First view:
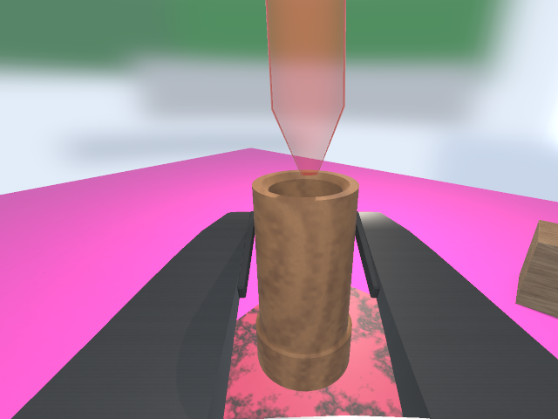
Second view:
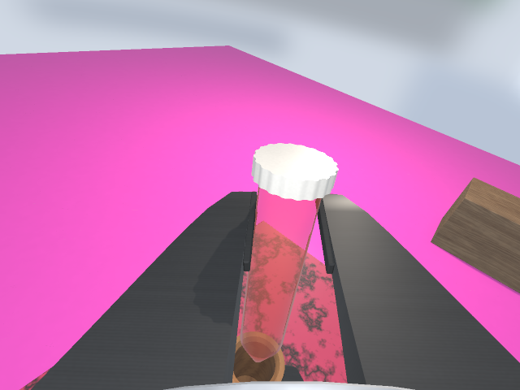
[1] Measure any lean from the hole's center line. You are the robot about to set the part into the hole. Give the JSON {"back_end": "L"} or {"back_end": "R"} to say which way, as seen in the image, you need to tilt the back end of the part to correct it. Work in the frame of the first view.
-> {"back_end": "R"}

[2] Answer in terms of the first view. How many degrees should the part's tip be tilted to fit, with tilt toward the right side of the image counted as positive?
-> -2°

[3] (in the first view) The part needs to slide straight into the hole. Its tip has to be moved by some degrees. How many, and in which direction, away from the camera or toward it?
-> 6 degrees, away from the camera.

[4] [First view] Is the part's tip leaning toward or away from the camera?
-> It's leaning toward the camera.

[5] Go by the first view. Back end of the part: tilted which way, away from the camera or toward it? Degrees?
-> Away from the camera, 6°

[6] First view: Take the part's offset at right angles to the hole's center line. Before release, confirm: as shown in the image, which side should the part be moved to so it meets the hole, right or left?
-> Left

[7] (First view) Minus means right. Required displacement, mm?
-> 1.2 mm

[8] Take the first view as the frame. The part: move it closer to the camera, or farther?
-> Closer
